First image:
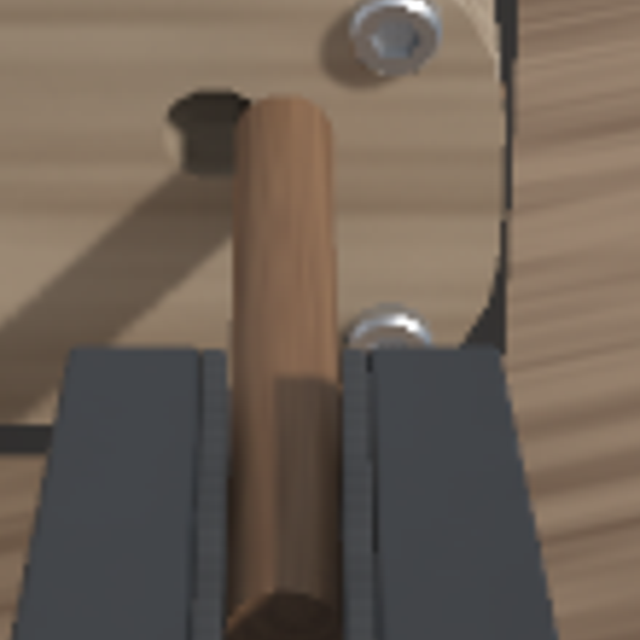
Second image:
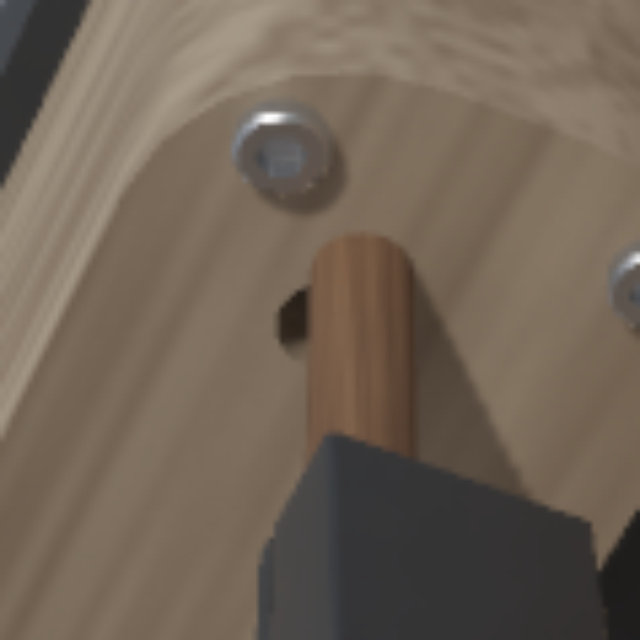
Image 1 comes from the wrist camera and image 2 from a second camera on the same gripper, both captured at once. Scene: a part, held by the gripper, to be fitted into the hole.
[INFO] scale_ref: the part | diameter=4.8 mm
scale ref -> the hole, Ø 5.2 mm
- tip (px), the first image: [284, 136]
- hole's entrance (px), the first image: [214, 134]
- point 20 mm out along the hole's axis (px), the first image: [207, 382]
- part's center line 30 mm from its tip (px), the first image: [284, 529]
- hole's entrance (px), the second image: [331, 326]
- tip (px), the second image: [362, 274]
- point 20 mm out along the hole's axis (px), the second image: [327, 616]
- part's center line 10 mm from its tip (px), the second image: [361, 410]
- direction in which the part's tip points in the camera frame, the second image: [0.03, -0.53, 0.85]
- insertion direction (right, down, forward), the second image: [0.02, -0.53, 0.85]
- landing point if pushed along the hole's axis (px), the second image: [362, 272]
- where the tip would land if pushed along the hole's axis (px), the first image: [284, 134]
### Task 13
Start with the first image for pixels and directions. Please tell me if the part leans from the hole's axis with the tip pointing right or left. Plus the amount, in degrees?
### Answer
0°
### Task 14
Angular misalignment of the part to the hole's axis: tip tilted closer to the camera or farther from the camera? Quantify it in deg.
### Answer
0°
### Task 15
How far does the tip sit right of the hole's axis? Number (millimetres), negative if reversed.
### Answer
3.4
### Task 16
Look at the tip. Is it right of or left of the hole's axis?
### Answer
right
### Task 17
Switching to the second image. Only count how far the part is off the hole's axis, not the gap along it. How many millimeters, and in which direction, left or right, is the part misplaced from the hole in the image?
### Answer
1.4 mm, right
